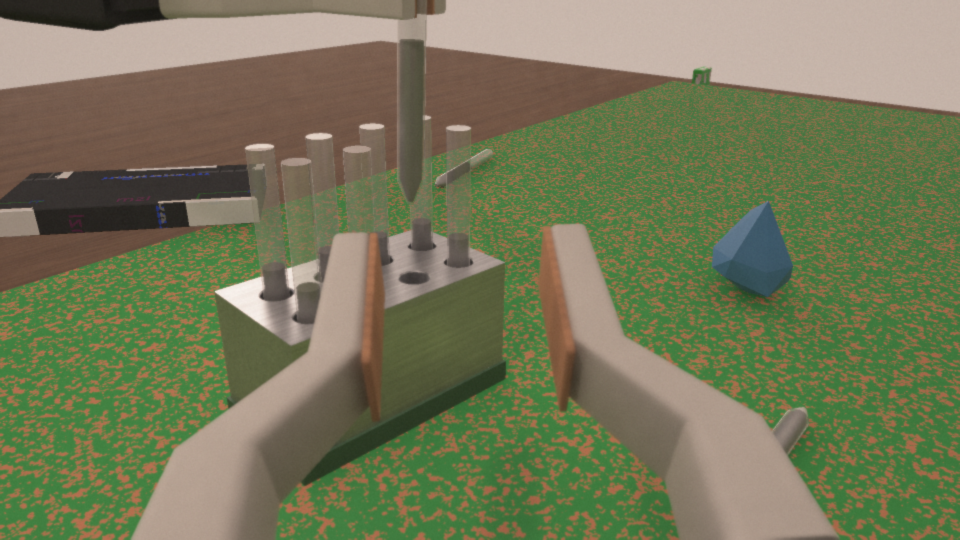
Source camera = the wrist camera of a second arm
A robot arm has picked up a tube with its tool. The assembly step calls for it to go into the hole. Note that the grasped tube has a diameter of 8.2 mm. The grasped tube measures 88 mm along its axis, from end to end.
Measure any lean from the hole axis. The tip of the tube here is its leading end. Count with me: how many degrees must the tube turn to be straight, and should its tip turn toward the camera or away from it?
2 degrees, away from the camera.

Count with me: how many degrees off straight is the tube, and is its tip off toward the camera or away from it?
2 degrees, toward the camera.

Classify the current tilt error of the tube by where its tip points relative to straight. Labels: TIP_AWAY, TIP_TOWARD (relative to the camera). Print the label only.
TIP_TOWARD

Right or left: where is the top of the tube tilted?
right

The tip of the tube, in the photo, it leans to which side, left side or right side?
left

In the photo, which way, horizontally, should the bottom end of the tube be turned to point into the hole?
Right

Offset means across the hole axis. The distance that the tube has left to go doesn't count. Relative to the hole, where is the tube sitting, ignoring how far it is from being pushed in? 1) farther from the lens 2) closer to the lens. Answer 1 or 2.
2
